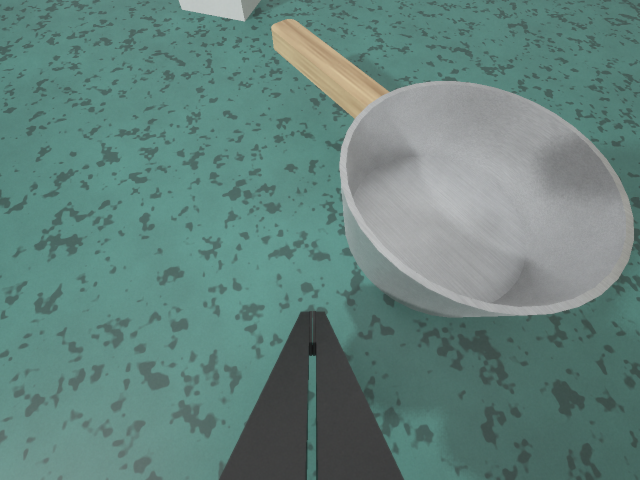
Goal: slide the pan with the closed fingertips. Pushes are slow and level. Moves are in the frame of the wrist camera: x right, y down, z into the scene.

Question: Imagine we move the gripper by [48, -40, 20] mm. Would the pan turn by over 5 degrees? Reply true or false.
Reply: false
